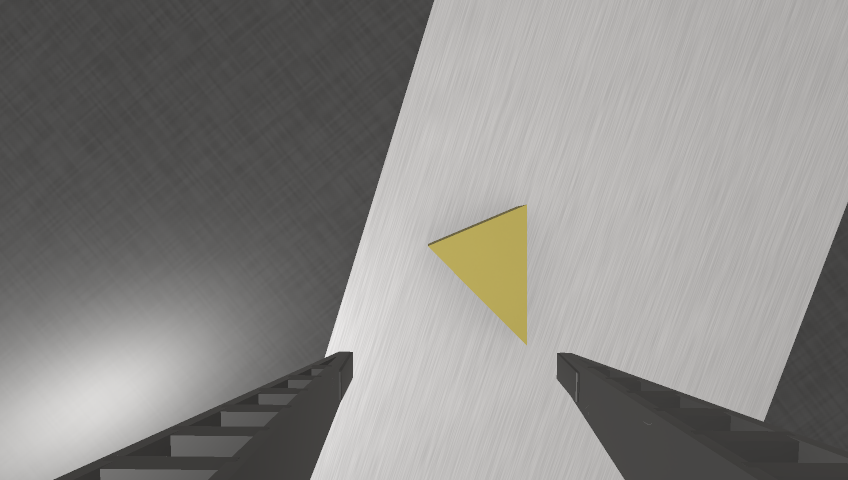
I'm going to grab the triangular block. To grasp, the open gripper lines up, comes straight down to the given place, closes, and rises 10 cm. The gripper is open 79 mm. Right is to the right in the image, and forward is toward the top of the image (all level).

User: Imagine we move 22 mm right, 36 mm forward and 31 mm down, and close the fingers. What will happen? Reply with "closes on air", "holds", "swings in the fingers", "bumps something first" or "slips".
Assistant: holds

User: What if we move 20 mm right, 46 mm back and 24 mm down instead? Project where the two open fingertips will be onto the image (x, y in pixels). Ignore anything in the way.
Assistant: (408, 439) and (579, 441)
